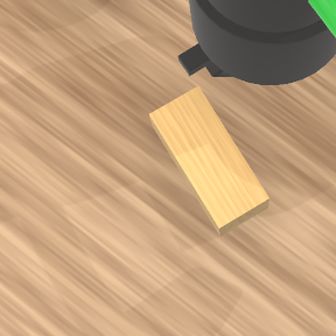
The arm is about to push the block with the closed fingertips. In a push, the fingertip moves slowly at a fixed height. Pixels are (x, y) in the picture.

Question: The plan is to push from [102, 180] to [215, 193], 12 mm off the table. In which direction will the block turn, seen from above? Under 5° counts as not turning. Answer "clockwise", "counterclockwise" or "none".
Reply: counterclockwise

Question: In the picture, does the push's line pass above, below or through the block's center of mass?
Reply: Below it

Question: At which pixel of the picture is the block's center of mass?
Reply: [209, 161]

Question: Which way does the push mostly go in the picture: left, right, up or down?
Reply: right
